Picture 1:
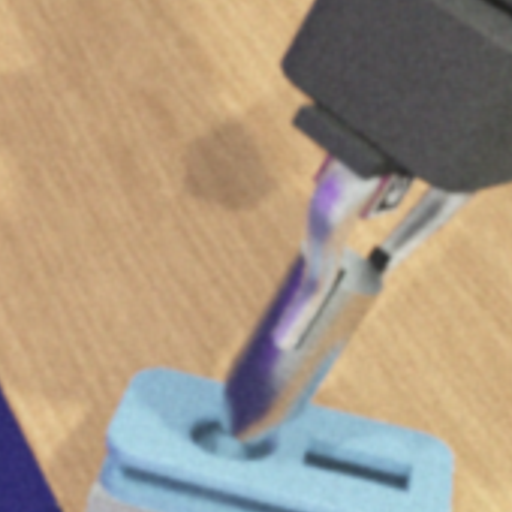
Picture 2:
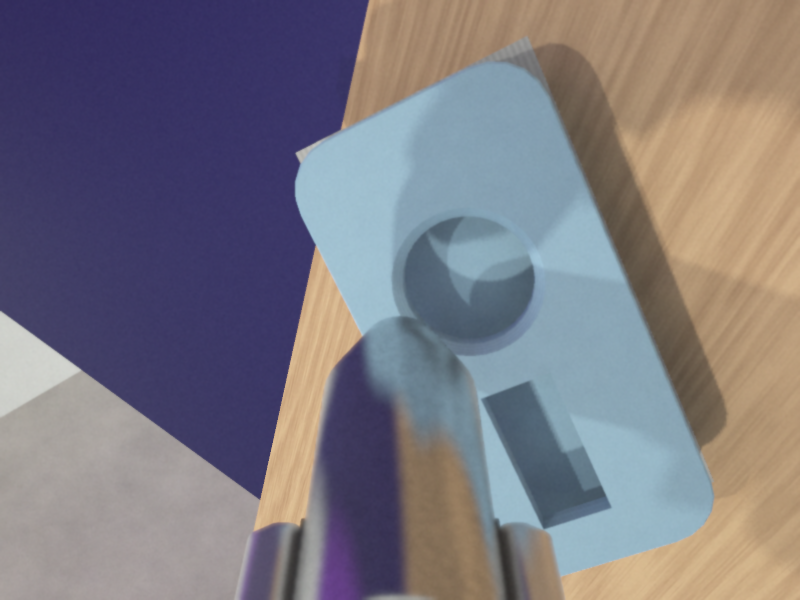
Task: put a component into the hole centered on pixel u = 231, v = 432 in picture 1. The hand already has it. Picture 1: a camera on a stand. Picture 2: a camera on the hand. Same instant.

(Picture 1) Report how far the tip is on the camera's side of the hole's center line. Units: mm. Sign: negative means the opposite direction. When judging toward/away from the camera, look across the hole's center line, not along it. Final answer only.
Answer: 14.9

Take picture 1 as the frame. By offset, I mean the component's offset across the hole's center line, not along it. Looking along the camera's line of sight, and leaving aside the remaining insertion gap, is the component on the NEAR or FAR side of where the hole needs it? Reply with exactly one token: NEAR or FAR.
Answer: NEAR

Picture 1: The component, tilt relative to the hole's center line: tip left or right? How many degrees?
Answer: Left, 17.2°
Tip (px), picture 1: (240, 427)
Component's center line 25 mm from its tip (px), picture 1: (278, 367)
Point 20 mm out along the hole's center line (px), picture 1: (242, 380)
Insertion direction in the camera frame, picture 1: [-0.10, 0.87, 0.48]
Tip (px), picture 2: (399, 347)
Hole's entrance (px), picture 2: (467, 284)
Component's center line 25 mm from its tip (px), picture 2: (399, 437)
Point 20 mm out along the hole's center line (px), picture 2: (459, 314)
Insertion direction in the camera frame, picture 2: [0.15, -0.29, 0.95]
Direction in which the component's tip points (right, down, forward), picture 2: [0.00, -0.53, 0.85]
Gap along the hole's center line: 12.5 mm
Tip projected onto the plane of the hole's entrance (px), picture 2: (409, 326)
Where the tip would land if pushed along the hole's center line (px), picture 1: (234, 460)
